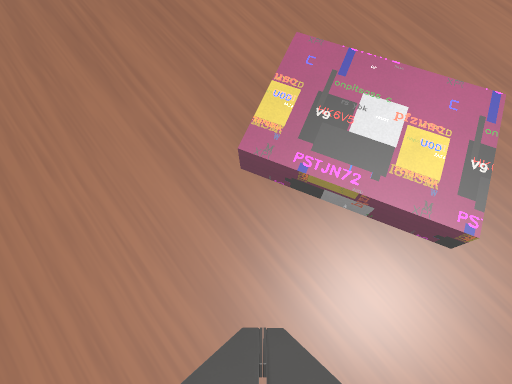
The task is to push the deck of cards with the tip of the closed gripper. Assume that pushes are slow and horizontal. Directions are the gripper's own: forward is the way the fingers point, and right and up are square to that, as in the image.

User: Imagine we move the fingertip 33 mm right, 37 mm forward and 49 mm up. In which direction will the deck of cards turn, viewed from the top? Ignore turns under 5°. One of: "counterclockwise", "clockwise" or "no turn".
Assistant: no turn

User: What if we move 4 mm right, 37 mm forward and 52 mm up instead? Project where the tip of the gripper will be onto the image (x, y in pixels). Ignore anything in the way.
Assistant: (274, 151)
